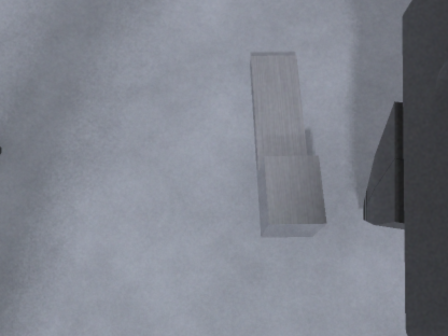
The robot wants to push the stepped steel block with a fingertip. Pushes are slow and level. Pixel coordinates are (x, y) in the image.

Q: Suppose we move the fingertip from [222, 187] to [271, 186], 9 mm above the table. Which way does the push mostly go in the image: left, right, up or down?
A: right

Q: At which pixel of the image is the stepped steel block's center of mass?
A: [284, 165]

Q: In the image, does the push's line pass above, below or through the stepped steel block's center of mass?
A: Below it

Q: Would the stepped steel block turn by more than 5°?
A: Yes
